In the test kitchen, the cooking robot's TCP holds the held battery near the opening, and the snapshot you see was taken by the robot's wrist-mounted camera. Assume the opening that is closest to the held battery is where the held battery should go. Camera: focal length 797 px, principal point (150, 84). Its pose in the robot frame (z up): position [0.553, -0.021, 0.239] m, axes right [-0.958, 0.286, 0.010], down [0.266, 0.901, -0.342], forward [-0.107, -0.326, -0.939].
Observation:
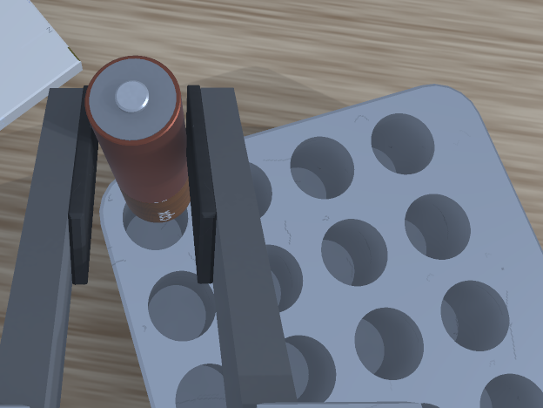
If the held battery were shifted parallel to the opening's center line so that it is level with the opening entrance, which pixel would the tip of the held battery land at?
(155, 221)

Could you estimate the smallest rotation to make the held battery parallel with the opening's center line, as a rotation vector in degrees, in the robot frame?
[-4, -4, 0]

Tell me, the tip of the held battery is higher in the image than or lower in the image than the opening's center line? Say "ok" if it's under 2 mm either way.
ok

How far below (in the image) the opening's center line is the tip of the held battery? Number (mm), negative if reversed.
1

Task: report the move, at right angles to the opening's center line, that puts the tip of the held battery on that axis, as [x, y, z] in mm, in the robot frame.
[-0.3, -1.2, 0.0]

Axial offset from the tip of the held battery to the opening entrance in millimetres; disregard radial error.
Unclear when looking along the axis: about 34 to 55 mm. A side view would settle it.

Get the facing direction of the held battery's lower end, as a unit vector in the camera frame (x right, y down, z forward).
[0.08, 0.38, 0.92]

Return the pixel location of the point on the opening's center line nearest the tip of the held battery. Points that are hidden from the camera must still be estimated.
(158, 182)

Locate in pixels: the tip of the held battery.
(158, 188)

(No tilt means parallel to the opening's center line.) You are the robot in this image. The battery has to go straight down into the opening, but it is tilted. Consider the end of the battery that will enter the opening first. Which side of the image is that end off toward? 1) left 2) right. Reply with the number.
2

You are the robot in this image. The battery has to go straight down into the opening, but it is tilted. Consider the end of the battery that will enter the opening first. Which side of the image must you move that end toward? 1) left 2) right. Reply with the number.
1

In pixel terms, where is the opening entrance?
(155, 216)

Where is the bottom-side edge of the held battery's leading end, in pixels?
(158, 223)

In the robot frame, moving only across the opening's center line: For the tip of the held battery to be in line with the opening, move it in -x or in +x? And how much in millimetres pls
0 mm

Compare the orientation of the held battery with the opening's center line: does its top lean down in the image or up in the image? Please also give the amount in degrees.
3° up

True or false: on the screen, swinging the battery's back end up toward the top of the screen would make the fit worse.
True

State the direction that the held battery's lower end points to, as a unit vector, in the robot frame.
[-0.08, 0.07, -0.99]

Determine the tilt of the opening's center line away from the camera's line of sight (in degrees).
11
